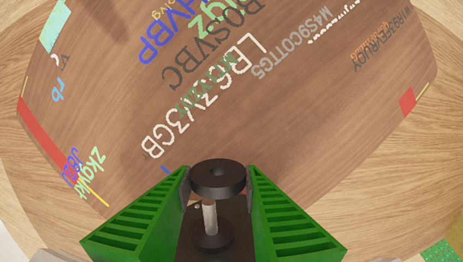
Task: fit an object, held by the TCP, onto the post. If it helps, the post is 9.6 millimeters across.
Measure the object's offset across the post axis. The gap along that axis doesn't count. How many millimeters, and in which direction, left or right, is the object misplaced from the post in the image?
7.5 mm, right
